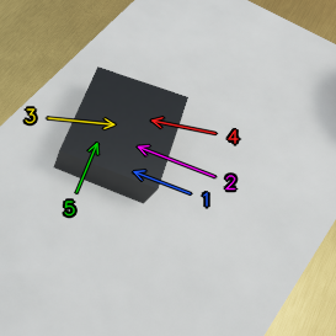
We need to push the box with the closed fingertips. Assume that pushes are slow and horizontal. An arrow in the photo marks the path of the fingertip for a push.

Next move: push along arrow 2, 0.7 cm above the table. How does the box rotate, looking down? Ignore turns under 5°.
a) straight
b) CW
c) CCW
a
